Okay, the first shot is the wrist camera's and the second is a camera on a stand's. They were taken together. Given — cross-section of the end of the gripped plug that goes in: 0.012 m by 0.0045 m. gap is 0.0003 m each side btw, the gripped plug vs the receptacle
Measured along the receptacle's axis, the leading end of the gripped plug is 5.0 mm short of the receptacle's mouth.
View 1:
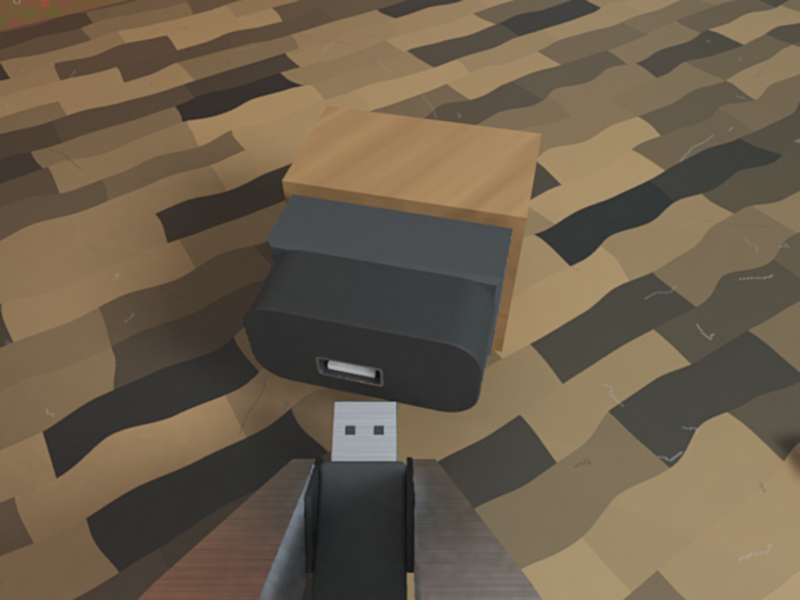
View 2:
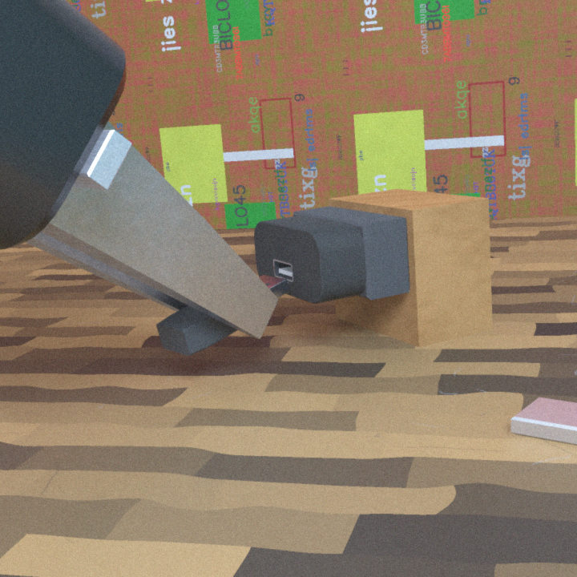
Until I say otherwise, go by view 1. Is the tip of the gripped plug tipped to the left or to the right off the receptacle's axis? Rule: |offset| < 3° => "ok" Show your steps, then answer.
Tip at (366, 404)
30 mm back along its center line: (361, 574)
If it were straight, that would be at (314, 559)
The difference has a component of 50.2 px to the right
At about 6.04 px/mm, that's 50.2 / 6.04 = 8.3 mm
Its back end leans asin(8.3 / 30) = 16° that way, so its tip points to the left
Final answer: left

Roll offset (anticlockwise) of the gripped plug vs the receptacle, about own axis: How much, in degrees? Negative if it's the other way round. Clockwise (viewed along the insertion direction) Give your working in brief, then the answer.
Across its tip, its midline runs from (334, 404) to (397, 404)
Matched to the receptacle, that would run from (334, 405) to (397, 404)
So it's rolled about 2° clockwise
Final answer: -2

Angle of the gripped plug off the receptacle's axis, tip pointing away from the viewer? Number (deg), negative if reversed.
-9

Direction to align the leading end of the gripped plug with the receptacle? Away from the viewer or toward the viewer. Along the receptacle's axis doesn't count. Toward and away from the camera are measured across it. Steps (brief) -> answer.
View 1: tip at (366, 404), receptacle at (349, 371)
View 2: tip at (276, 282), receptacle at (283, 270)
Let g be the gap along the axis, d the offset away from view 1's camera, and s the offset to the right in view 1
s ≈ 5.1 mm
In view 1 it looks 4.9 mm out along the axis: 0.85 g + 0.53 d - 0.01 s = 4.9
In view 2 it looks 3.6 mm across the axis (down is positive): 0.9 d + 0.44 s = 3.6
Solving: g = 4.9 mm, d = 1.5 mm
Final answer: toward
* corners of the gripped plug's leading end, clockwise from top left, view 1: (333, 400), (397, 400), (397, 408), (335, 408)
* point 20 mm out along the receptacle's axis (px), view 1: (316, 462)
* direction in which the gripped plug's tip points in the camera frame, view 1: [0.00, -0.87, 0.49]
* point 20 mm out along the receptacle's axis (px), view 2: (227, 280)
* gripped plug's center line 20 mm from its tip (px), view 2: (229, 308)
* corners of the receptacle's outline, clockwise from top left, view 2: (273, 260), (291, 265), (292, 280), (275, 275)
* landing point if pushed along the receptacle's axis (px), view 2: (290, 280)
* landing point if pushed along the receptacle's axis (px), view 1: (372, 383)
